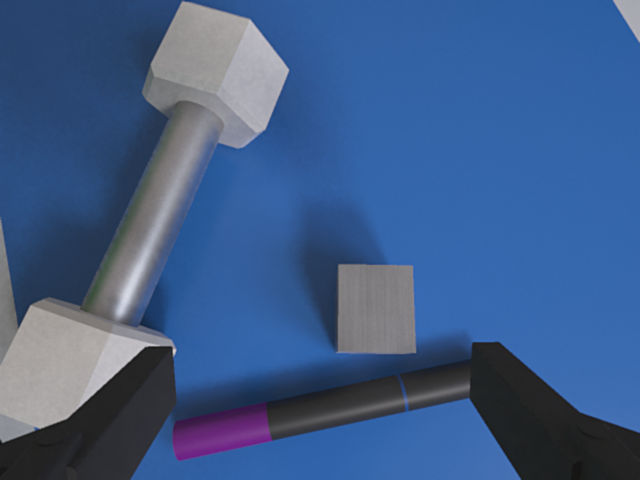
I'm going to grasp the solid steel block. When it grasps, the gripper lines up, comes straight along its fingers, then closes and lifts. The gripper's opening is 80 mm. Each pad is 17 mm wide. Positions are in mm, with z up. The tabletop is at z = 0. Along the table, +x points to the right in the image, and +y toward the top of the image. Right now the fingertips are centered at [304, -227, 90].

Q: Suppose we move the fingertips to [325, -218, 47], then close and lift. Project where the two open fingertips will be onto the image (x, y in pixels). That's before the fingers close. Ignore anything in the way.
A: [269, 344] and [486, 341]

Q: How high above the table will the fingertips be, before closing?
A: 47 mm

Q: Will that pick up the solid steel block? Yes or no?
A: No
